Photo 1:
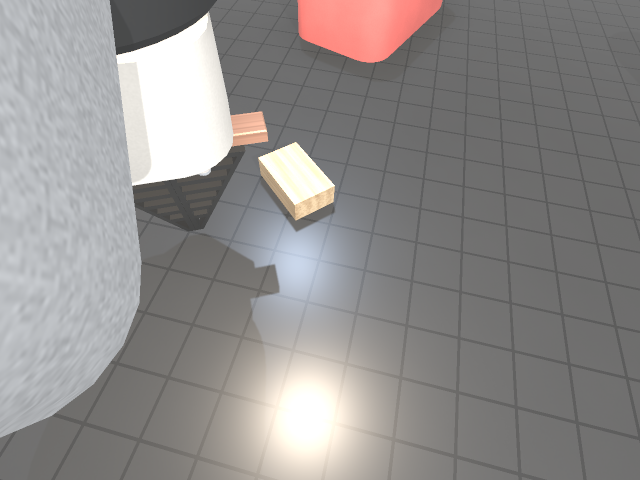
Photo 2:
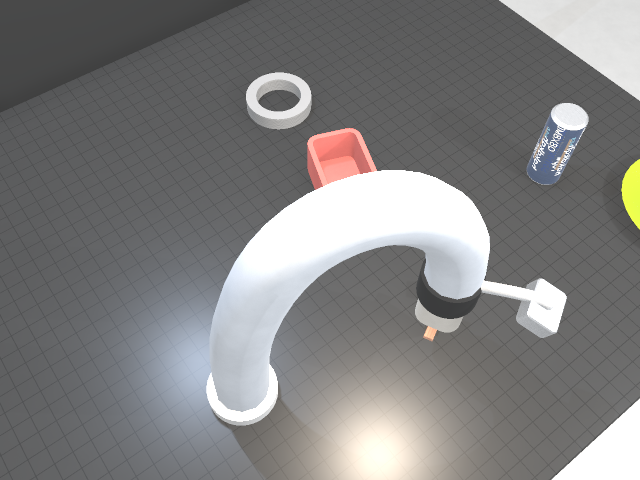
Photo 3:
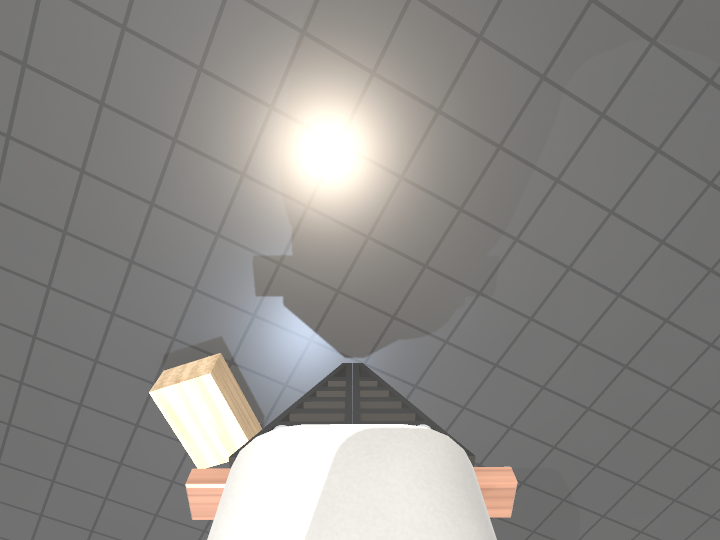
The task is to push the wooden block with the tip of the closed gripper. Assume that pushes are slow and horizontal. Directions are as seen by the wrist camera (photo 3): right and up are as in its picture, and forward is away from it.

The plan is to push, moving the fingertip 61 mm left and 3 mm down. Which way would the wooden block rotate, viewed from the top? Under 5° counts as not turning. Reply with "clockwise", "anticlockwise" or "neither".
anticlockwise
